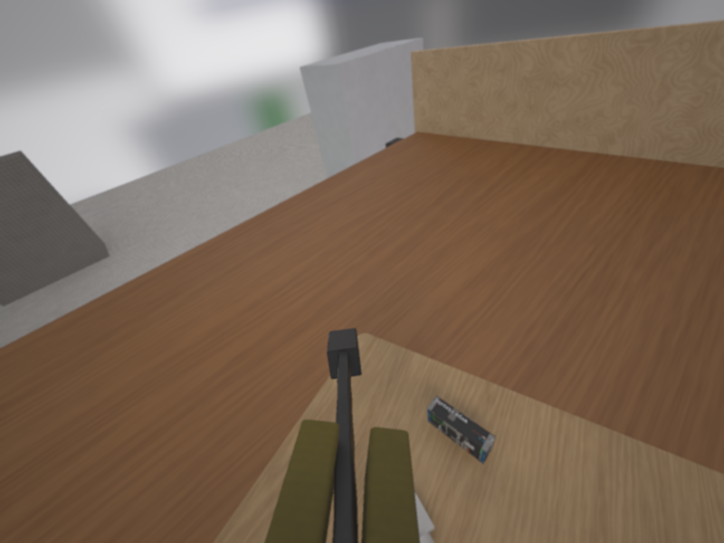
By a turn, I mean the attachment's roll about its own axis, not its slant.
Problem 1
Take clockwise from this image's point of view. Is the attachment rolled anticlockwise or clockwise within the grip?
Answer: Anticlockwise

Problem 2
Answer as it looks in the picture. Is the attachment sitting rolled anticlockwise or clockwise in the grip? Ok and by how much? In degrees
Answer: Anticlockwise, 12°

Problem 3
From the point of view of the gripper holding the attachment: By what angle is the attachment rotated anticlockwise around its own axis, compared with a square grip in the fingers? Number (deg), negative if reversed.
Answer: 12
